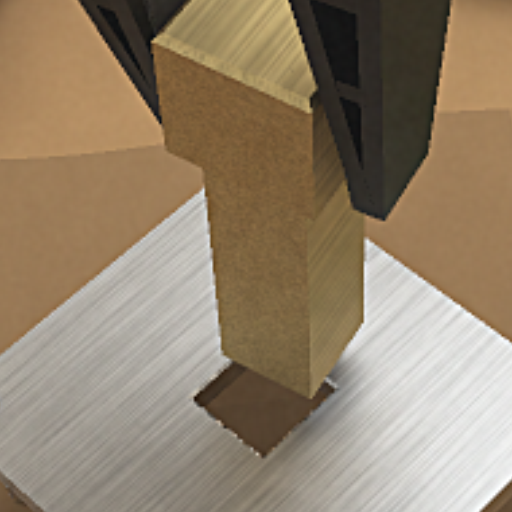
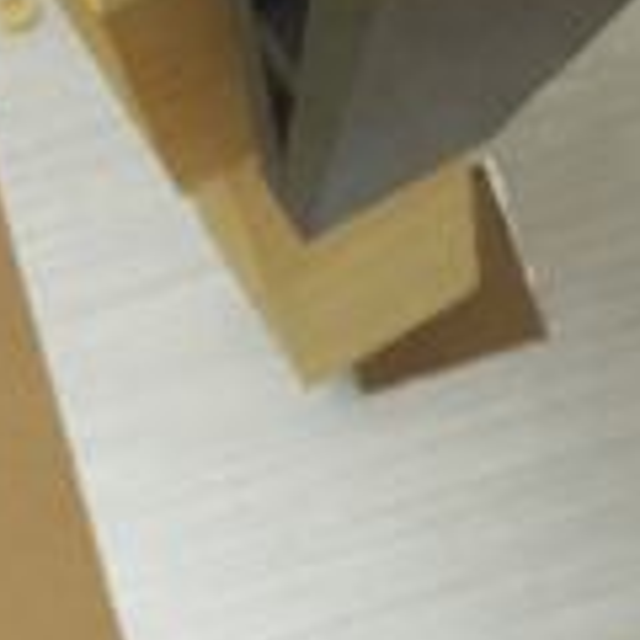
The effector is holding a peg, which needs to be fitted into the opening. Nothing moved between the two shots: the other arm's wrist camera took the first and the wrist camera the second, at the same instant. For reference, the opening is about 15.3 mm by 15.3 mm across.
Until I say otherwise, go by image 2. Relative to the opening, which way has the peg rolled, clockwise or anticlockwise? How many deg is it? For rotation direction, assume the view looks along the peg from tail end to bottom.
14° anticlockwise
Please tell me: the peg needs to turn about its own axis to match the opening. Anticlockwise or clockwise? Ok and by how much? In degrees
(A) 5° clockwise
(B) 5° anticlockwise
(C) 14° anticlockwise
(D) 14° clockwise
D
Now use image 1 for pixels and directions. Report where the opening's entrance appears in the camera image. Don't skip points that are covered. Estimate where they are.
[263, 392]
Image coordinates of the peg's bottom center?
[293, 341]
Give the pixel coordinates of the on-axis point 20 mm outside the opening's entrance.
[245, 317]
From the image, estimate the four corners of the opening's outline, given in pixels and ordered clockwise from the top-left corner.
[191, 397], [264, 332], [335, 387], [262, 455]
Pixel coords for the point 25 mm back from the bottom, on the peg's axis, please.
[289, 244]
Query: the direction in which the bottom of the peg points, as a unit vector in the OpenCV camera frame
[-0.06, 0.58, 0.81]
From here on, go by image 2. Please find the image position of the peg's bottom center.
[341, 263]
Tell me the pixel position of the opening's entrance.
[425, 274]
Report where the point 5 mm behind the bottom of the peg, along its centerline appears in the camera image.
[335, 240]
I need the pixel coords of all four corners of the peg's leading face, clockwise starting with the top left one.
[223, 239], [370, 151], [462, 287], [311, 379]
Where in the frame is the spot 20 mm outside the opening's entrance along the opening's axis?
[430, 196]
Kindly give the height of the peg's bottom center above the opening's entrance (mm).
7.1
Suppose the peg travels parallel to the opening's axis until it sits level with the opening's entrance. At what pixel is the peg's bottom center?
[343, 288]
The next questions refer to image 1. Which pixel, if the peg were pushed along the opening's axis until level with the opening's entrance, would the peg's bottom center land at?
[298, 367]
